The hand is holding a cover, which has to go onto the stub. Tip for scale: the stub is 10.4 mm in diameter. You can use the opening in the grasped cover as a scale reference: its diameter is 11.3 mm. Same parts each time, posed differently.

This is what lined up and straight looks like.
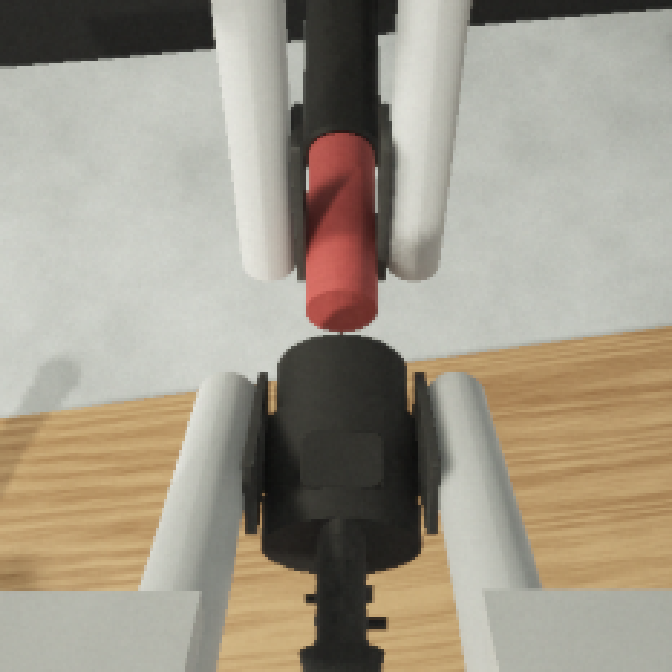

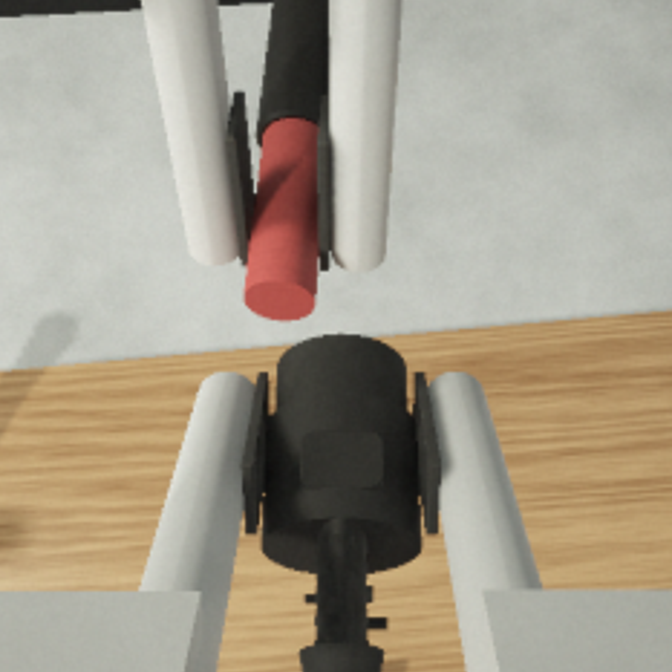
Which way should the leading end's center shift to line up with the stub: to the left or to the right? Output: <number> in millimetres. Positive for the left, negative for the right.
9.5
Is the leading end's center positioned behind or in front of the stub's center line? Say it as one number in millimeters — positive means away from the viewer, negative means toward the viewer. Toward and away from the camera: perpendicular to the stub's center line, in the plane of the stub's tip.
-1.0
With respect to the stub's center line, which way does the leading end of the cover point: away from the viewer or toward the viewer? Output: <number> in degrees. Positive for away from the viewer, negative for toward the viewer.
3
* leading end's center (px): (341, 368)
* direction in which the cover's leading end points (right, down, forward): [0.00, -0.87, 0.49]

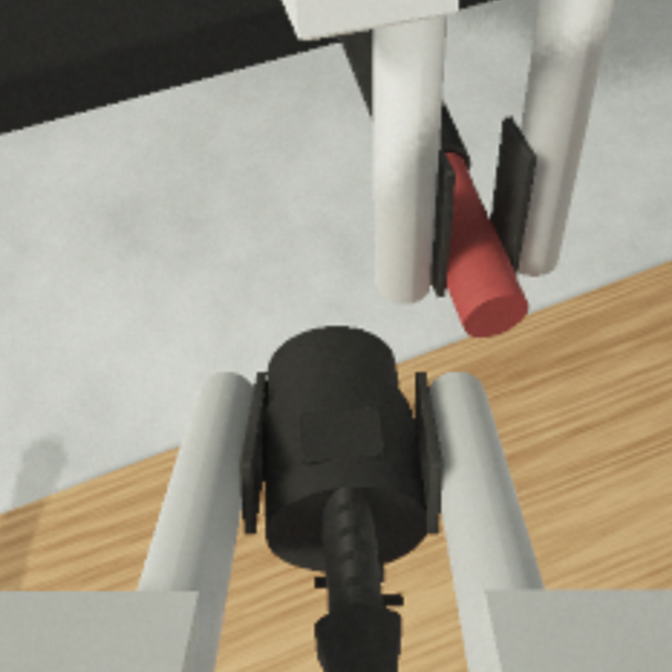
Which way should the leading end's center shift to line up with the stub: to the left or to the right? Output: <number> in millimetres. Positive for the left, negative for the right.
-24.8
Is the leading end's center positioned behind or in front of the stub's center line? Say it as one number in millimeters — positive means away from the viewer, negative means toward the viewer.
-12.5
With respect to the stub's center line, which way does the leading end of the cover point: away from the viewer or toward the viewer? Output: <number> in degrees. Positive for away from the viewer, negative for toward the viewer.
10
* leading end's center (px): (331, 368)
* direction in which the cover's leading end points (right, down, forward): [-0.09, -0.79, 0.61]

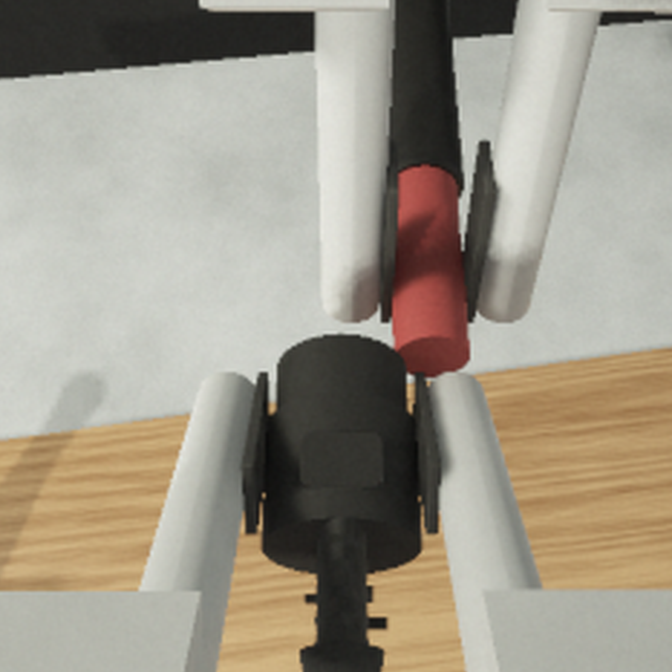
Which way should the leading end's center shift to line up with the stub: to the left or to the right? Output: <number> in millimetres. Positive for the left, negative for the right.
-12.4
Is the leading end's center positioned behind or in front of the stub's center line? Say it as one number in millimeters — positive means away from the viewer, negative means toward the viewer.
1.8
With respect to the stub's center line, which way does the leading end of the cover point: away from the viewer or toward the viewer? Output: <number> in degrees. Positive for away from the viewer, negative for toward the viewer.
0
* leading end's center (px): (341, 368)
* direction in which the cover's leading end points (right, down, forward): [-0.01, -0.87, 0.49]

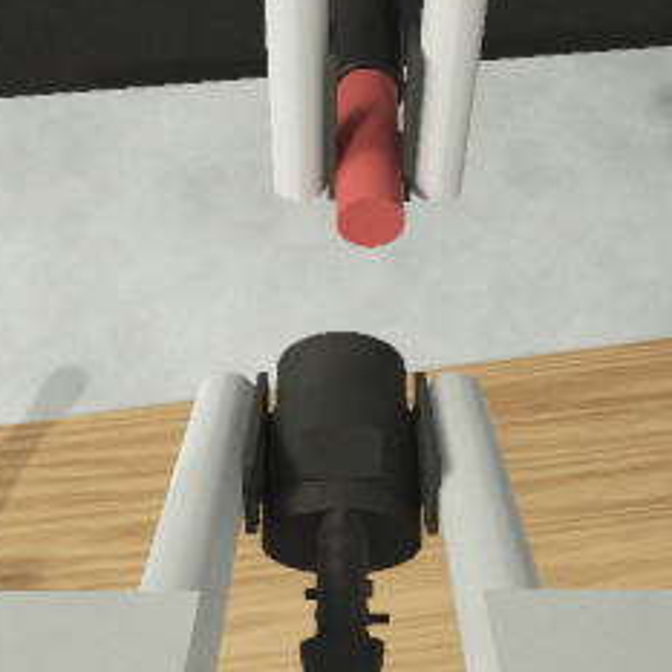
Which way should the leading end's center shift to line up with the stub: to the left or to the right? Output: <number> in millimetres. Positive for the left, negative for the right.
-4.5
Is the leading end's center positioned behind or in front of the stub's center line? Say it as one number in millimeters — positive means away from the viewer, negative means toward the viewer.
2.7
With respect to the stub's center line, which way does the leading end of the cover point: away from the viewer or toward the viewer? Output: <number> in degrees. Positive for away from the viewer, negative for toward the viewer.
-2
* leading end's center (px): (341, 368)
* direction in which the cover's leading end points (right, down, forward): [-0.01, -0.85, 0.53]

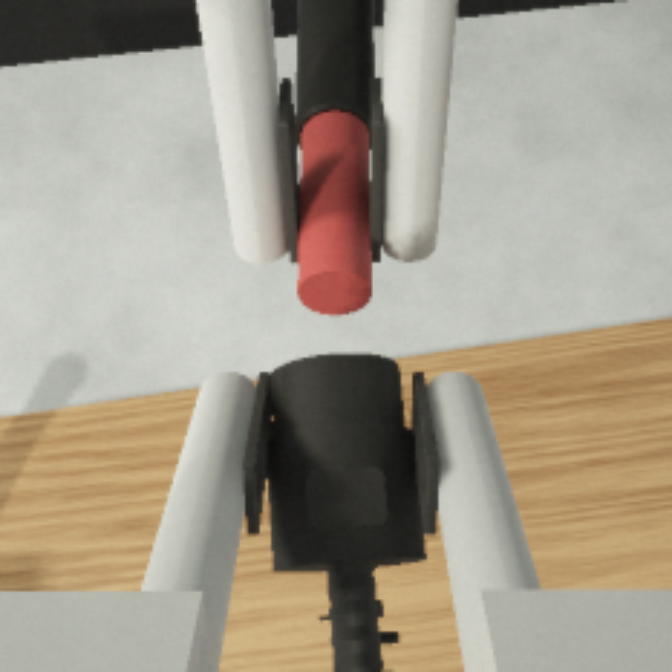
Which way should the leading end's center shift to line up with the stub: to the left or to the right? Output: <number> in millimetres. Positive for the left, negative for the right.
0.0
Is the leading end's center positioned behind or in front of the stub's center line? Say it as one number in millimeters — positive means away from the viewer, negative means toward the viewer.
3.1
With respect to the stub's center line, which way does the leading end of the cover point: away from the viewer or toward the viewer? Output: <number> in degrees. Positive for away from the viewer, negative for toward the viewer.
-16
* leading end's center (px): (334, 371)
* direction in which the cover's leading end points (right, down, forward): [-0.08, -0.97, 0.22]

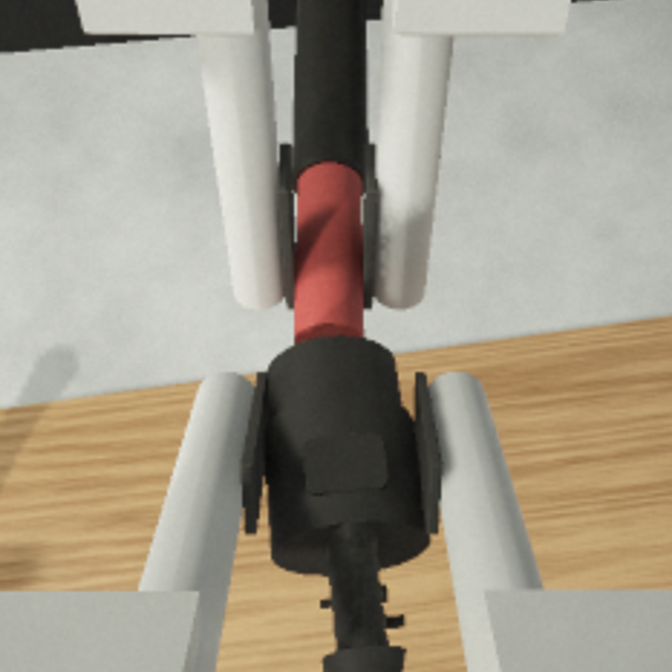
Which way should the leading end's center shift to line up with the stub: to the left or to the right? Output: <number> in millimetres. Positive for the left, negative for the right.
0.4
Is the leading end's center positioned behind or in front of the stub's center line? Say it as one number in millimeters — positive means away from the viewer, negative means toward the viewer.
-6.3
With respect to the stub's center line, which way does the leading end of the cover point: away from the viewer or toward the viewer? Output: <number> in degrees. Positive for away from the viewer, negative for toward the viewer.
0
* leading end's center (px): (331, 369)
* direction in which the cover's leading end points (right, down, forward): [-0.10, -0.88, 0.46]
